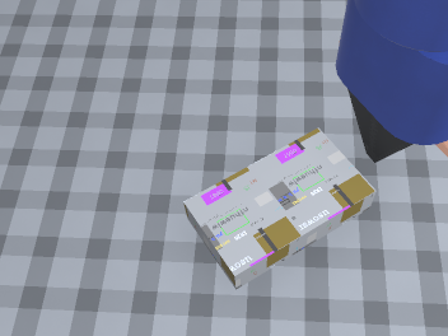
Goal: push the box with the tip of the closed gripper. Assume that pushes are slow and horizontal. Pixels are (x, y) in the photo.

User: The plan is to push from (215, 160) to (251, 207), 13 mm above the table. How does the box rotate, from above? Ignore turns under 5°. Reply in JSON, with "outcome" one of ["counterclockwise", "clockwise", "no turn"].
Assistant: {"outcome": "counterclockwise"}
